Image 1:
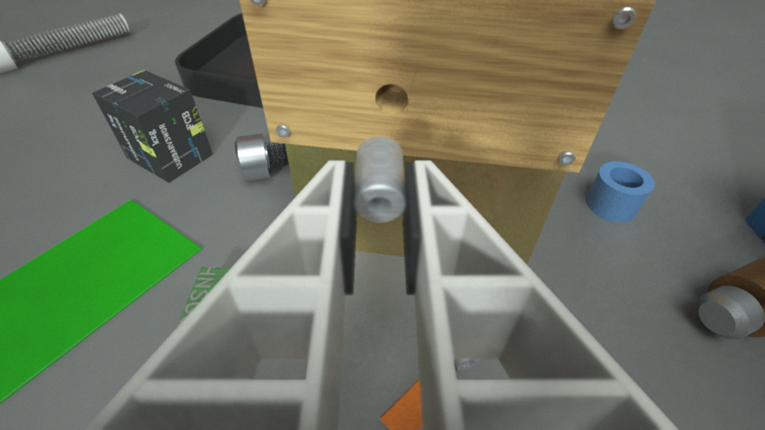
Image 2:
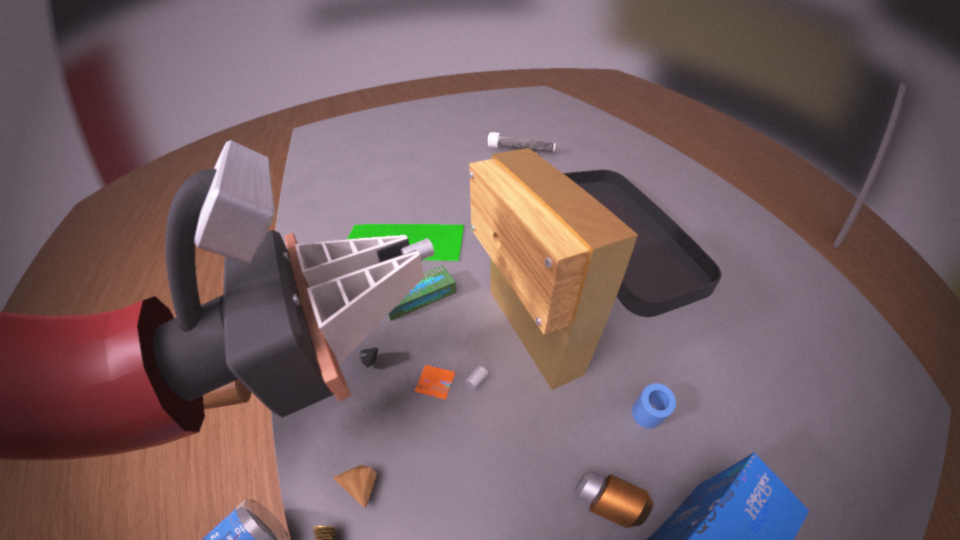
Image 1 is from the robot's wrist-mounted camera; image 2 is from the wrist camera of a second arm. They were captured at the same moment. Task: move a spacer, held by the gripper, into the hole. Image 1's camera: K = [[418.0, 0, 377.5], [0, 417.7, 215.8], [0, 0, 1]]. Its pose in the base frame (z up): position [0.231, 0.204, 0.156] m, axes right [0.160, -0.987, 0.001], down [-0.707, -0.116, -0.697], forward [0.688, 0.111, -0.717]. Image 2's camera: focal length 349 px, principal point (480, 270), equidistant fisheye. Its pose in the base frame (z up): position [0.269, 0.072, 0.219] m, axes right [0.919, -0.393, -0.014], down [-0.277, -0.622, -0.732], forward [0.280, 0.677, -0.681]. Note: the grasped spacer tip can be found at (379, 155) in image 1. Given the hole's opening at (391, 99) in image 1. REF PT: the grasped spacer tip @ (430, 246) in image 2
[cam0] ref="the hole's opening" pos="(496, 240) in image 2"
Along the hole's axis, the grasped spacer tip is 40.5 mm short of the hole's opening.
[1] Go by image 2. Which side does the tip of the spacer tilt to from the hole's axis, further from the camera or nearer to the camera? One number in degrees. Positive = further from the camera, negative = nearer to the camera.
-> +7
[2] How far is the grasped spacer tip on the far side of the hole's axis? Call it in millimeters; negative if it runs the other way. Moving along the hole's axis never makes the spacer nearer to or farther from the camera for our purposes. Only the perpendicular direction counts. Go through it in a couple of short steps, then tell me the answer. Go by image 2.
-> Image 2: tip at (430, 246), hole at (496, 240)
Image 1: tip at (379, 155), hole at (391, 99)
Let g be the gap along the axis, d the offset away from image 2's camera, and s the offset downward in image 2
s ≈ -6.2 mm
In image 2 it looks 34.9 mm out along the axis: 0.94 g + 0.35 d + 0.01 s = 34.9
In image 1 it looks 0.6 mm across the axis (right is positive): -0.61 d + 0.79 s = 0.6
Solving: g = 40.5 mm, d = -9.0 mm
Answer: -9.0
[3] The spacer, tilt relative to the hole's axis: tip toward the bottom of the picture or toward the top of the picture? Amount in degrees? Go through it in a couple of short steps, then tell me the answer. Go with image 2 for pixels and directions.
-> Tip at (430, 246)
10 mm back along its center line: (413, 253)
If it were straight, that would be at (412, 252)
The difference has a component of 2.1 px toward the bottom of the picture
At about 1.9 px/mm, that's 2.1 / 1.9 = 1.1 mm
Its tail end leans asin(1.1 / 10) = 6° that way, so its tip points toward the top of the picture
Answer: Up, 6 deg
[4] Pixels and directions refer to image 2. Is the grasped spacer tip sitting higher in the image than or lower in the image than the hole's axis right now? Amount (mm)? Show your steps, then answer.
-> Tip at (430, 246), hole at (496, 240)
Gap along the axis ≈ 40.5 mm
Pushed straight in, it lands at (499, 228)
Its miss has a component of 10.8 px toward the top of the picture
Scale that way ≈ 1.73 px/mm
Offset = 10.8 / 1.73 = 6.2 mm
Answer: Higher, 6.2 mm
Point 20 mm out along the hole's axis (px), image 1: (381, 139)
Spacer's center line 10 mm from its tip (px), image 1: (379, 188)
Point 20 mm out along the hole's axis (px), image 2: (464, 249)
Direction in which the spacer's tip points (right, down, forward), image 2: [0.84, -0.38, 0.38]
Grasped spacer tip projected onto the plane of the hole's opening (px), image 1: (402, 65)
